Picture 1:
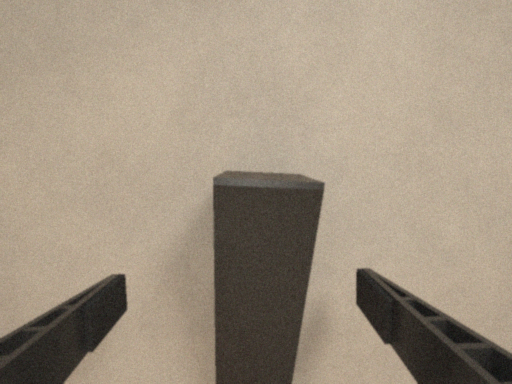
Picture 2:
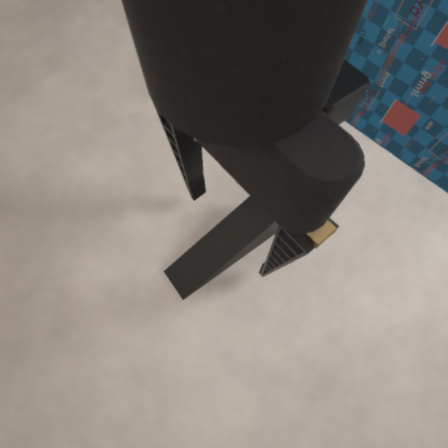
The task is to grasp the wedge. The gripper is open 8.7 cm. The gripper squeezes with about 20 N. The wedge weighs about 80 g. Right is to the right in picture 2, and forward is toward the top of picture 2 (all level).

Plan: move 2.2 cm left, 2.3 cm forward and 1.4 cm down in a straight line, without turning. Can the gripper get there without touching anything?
No.
